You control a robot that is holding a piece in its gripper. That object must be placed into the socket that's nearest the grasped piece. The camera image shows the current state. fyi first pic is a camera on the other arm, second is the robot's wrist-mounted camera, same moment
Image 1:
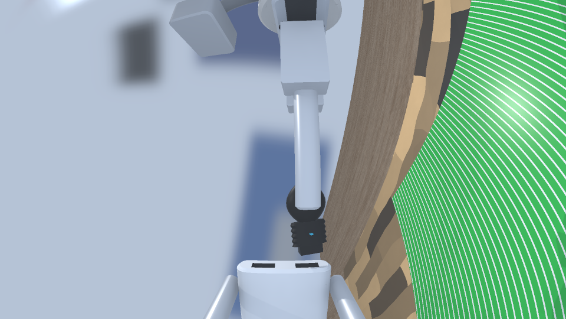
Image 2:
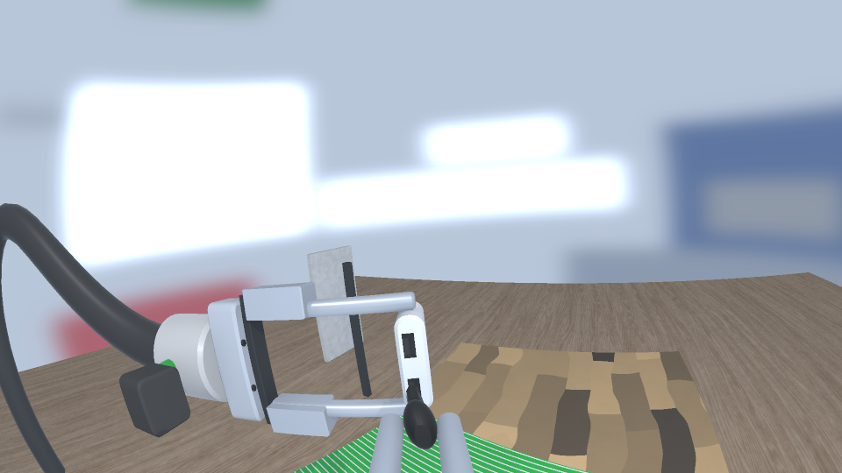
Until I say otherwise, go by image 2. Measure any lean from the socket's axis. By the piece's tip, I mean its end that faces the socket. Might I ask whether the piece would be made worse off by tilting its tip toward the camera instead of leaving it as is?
No
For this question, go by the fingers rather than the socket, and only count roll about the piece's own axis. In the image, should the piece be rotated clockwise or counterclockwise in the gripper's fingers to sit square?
clockwise
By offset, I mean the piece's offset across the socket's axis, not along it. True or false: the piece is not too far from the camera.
False
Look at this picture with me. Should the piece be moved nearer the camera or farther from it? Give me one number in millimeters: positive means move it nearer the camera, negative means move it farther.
+2 mm
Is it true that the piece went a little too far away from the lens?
Yes
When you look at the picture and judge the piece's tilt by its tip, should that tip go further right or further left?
The tip should go further right.
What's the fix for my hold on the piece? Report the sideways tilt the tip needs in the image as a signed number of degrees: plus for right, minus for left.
5°
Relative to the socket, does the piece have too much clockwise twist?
No.
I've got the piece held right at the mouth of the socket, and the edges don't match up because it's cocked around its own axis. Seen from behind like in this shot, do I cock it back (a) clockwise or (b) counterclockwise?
a
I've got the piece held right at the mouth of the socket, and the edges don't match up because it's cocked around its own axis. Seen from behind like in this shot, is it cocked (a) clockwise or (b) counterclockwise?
b
